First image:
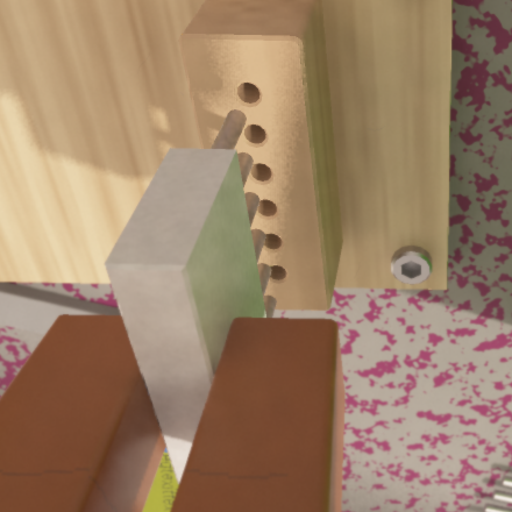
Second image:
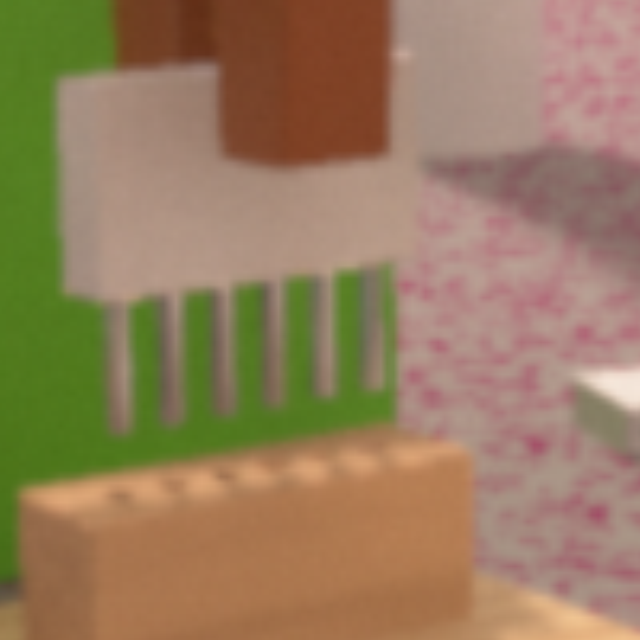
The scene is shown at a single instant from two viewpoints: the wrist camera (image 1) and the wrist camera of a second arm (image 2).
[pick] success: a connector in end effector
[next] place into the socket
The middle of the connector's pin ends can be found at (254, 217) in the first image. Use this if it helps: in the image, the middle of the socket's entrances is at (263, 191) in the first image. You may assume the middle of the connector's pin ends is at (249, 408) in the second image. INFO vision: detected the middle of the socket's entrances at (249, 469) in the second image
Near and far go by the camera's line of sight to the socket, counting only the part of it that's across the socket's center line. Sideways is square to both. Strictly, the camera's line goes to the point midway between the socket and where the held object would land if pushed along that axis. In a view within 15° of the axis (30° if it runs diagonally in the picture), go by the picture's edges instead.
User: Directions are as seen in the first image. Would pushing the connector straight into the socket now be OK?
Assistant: Yes. It's lined up and straight, so push it straight in.
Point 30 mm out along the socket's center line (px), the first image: (200, 370)
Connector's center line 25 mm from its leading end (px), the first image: (198, 374)
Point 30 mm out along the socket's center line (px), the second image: (239, 119)
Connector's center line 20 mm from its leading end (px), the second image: (243, 175)
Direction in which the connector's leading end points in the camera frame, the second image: [0.02, 0.98, 0.20]
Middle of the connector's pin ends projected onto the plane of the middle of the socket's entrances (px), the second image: (251, 469)
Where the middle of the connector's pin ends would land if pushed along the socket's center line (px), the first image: (263, 192)
